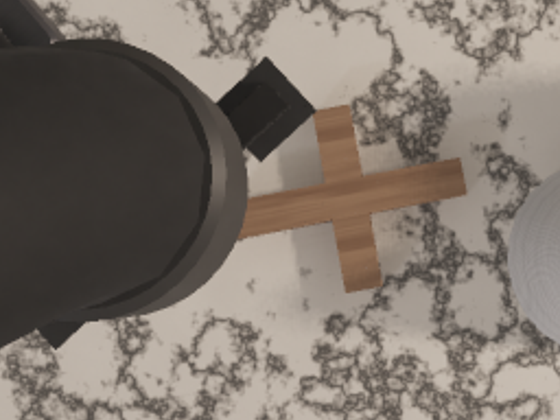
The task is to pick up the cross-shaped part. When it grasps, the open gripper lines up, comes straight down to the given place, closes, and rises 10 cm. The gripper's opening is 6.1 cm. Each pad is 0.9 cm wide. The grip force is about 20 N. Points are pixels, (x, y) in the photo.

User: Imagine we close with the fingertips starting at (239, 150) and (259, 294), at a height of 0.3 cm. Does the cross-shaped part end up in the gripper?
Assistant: Yes
